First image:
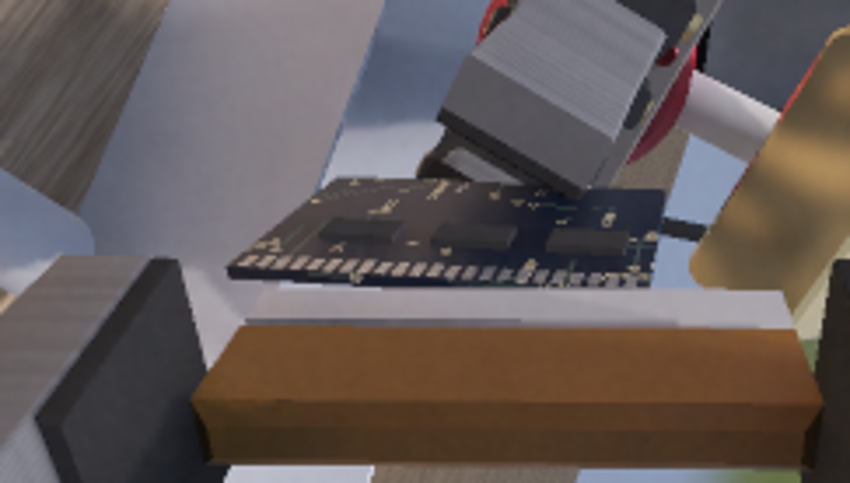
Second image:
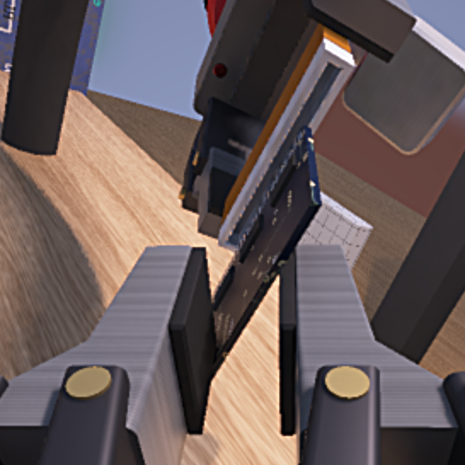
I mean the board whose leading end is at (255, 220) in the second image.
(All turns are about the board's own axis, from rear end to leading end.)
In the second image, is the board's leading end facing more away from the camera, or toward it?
away
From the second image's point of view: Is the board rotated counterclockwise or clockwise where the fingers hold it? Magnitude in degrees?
clockwise, 29 deg
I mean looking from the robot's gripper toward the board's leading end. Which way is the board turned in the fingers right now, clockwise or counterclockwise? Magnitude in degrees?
clockwise, 29 deg
